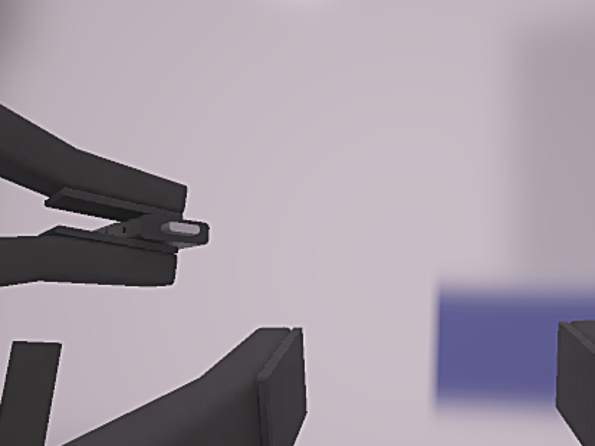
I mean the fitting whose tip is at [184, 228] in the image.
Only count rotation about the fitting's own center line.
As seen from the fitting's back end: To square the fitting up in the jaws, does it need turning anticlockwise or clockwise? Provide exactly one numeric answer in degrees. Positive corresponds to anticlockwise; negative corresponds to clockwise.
+4
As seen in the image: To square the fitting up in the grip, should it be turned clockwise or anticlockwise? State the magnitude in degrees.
Clockwise, 4°
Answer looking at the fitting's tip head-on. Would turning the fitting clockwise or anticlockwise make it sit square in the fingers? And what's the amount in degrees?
Clockwise, 4°
